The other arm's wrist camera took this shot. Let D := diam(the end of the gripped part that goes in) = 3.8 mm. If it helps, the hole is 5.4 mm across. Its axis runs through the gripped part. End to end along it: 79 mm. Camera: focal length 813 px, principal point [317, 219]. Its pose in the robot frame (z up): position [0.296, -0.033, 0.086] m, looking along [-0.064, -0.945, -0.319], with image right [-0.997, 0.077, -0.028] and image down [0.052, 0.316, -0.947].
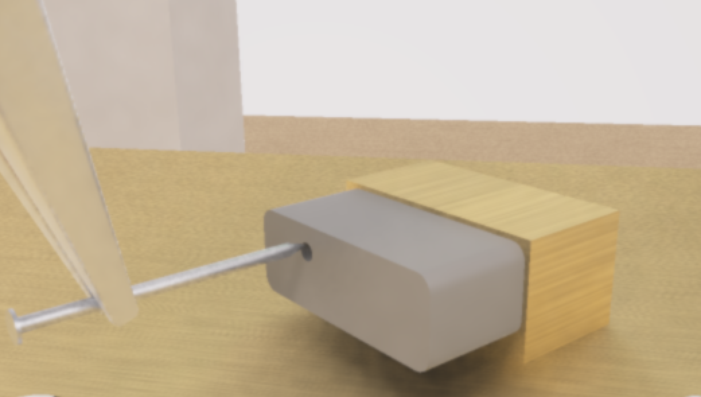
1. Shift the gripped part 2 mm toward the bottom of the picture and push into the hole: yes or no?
Yes. It's already straight, so go ahead.
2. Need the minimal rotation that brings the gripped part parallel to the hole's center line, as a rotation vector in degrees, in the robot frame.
[0, 0, 0]
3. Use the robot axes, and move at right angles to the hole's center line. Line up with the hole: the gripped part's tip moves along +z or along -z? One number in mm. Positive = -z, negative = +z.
2
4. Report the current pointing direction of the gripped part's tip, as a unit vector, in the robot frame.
[-0.85, -0.53, 0.00]
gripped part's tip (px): [305, 245]
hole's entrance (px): [306, 251]
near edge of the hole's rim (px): [311, 250]
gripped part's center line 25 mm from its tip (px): [225, 267]
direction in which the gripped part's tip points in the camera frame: [0.80, -0.21, 0.55]
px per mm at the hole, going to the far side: 2.0
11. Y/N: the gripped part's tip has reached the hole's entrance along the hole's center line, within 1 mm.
yes
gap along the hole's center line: 0 mm
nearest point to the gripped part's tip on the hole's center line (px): [306, 252]
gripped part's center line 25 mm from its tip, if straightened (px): [225, 267]
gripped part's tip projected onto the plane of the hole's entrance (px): [305, 244]
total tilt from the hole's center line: 0 degrees
